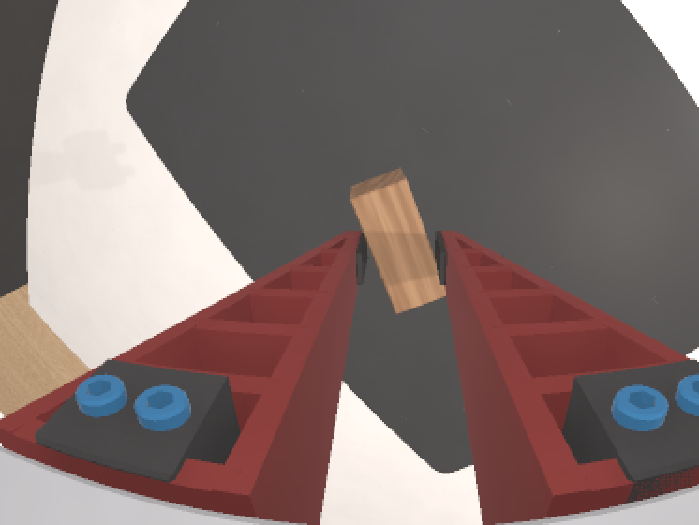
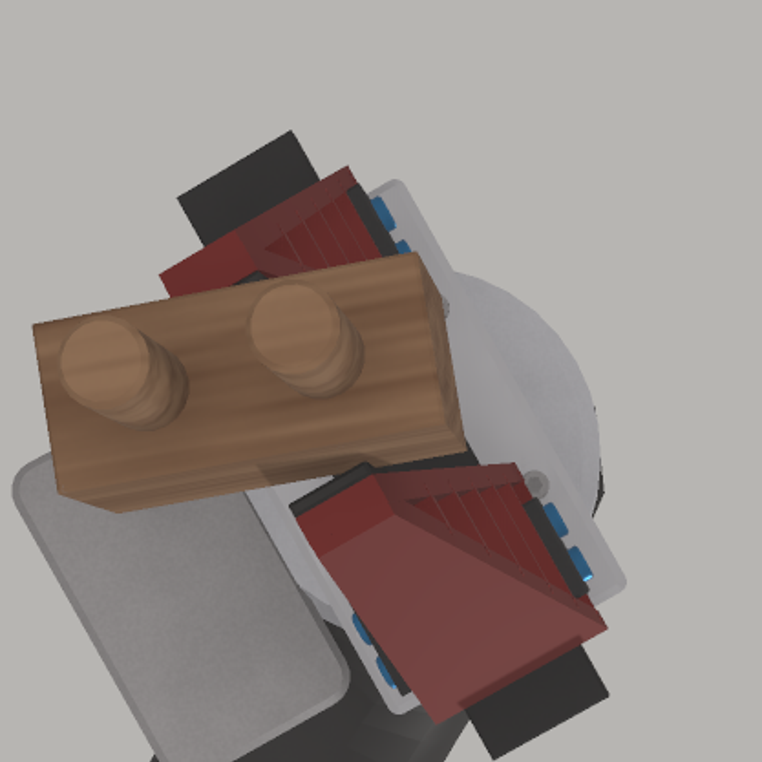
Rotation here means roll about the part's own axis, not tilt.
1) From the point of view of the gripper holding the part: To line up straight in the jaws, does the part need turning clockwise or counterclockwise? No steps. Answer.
clockwise
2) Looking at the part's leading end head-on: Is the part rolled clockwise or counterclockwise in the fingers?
clockwise
